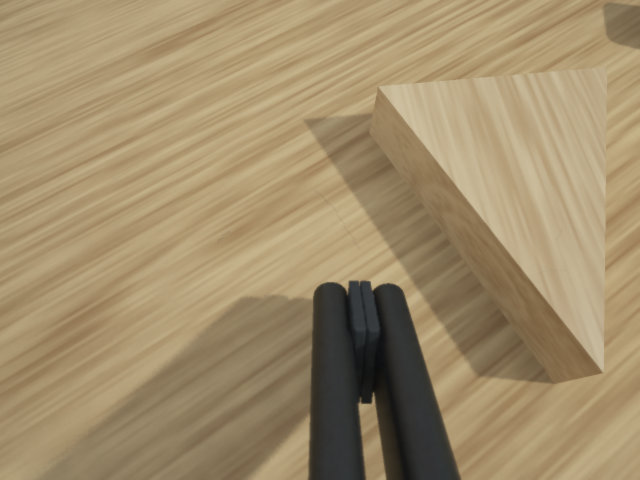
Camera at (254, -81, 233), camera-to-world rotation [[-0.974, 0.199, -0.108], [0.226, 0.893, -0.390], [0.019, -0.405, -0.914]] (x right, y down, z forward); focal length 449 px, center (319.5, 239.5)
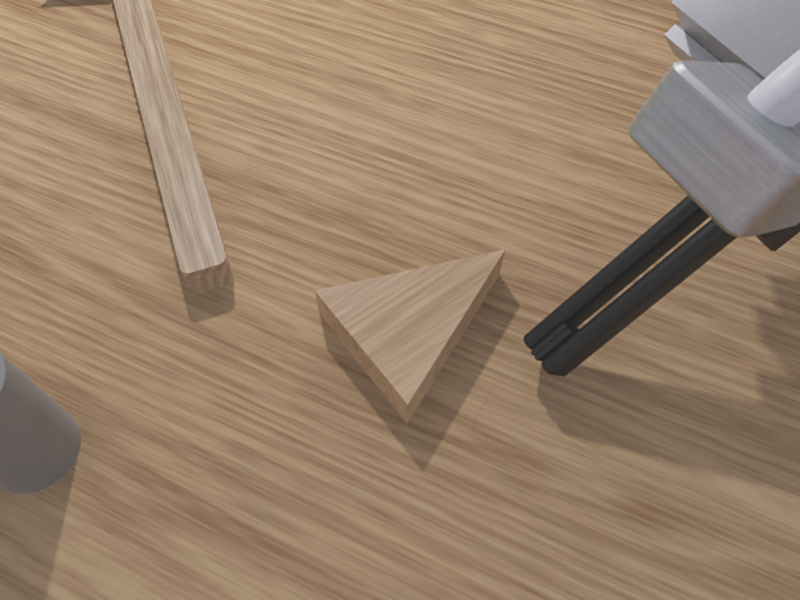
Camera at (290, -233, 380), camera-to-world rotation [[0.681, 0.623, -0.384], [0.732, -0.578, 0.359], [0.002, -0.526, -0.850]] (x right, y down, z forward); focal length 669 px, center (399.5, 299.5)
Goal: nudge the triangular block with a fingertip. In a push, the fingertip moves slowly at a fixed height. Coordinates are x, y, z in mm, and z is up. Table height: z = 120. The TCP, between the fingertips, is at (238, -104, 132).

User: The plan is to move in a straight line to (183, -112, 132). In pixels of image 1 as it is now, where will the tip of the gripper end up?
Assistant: (558, 235)

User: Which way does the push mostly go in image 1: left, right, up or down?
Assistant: right

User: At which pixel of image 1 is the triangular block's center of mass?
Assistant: (508, 177)

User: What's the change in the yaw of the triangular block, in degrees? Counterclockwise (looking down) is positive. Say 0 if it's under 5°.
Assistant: 38

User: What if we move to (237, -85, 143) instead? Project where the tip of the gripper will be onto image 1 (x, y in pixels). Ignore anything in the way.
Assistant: (395, 394)

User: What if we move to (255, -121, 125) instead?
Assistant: (273, 270)
